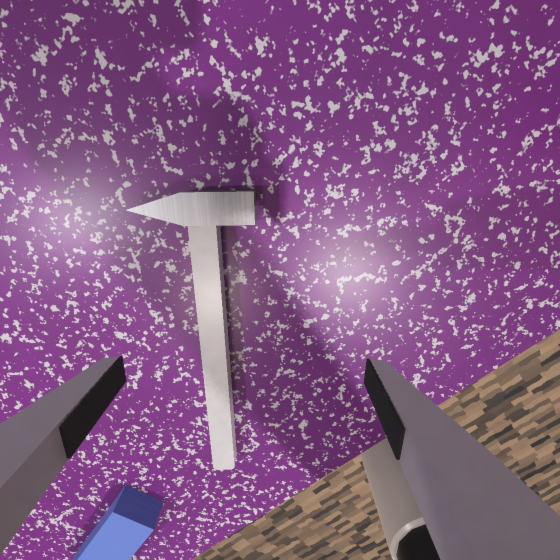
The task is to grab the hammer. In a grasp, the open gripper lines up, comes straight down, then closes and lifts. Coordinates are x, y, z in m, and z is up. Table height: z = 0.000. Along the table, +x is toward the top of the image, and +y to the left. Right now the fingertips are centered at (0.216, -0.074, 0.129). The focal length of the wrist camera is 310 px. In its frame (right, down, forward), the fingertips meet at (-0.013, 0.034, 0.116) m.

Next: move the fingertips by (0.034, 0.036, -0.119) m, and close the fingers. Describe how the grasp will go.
It's held firmly, and lifts cleanly.
